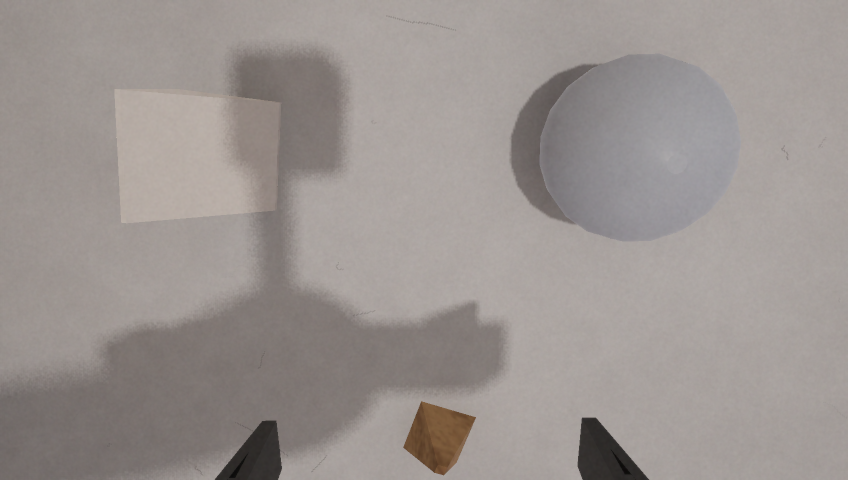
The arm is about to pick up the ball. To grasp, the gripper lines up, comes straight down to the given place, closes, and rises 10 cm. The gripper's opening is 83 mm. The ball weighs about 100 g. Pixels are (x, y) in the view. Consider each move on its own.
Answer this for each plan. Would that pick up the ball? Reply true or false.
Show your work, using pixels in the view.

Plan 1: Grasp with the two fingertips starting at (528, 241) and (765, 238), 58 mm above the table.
Way in: clear.
The fingers overlap it by 4 mm from their tips.
They meet a corner or a slope.
That's too steep for friction to hold.
Answer: false

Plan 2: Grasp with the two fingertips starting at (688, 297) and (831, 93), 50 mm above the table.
Way in: clear.
Between the pads: nothing. They close 5 mm to the side of it.
Answer: false
